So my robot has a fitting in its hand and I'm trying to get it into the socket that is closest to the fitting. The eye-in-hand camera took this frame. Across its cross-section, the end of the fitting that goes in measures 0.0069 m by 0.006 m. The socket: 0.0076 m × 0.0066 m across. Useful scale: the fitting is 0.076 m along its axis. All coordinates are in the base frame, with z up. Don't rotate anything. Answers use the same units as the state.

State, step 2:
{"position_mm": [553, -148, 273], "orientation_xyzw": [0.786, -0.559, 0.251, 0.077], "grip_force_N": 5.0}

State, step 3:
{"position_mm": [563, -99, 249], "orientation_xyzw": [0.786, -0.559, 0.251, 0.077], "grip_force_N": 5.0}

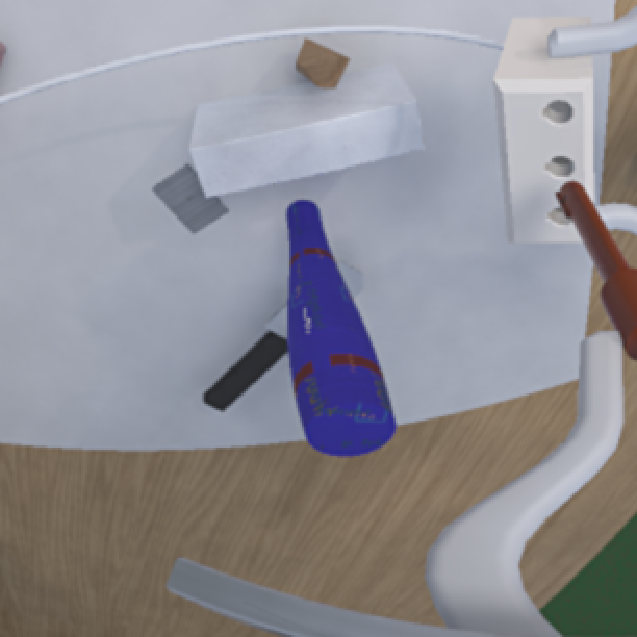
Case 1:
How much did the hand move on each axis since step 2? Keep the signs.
[10, 49, -24]
